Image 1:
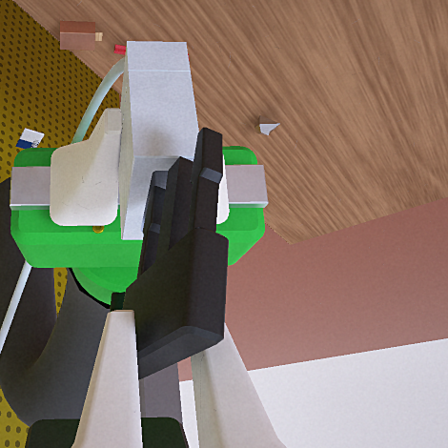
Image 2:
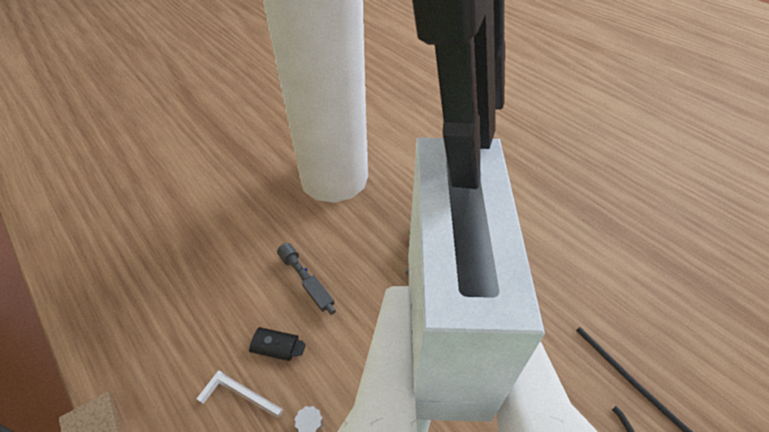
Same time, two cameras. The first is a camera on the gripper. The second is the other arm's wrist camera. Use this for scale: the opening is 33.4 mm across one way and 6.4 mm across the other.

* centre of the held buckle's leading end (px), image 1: (183, 165)
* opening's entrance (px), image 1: (156, 204)
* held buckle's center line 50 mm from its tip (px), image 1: (161, 352)
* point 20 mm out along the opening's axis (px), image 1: (161, 266)
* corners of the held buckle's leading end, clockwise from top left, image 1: (203, 126), (223, 134), (166, 197), (149, 191)
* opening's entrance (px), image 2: (469, 215)
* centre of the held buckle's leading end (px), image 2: (480, 140)
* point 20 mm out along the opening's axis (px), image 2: (489, 124)
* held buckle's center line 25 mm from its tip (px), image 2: (474, 20)
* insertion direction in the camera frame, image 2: [0.00, 0.66, 0.75]
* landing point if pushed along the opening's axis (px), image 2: (479, 144)
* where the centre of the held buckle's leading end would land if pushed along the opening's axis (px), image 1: (183, 162)

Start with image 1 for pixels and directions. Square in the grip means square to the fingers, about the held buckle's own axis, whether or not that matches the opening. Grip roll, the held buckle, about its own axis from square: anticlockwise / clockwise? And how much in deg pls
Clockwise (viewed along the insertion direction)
clockwise, 20 degrees

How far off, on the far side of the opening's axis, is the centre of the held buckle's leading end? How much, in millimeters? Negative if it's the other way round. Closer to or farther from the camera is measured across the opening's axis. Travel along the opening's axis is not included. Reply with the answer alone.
-19

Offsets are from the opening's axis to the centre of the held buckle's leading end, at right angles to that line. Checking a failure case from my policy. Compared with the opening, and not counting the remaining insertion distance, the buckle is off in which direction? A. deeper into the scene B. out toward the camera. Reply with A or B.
B

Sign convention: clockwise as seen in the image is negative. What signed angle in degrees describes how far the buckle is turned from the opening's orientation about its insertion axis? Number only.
-18

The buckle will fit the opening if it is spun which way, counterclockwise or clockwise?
counterclockwise

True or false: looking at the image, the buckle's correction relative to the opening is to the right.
False

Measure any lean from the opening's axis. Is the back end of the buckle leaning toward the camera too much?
Yes

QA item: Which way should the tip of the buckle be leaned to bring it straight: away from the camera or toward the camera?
The tip should be leaned 5° toward the camera.

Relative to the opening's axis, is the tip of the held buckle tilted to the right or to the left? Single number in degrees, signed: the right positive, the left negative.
10

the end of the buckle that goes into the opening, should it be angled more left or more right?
left
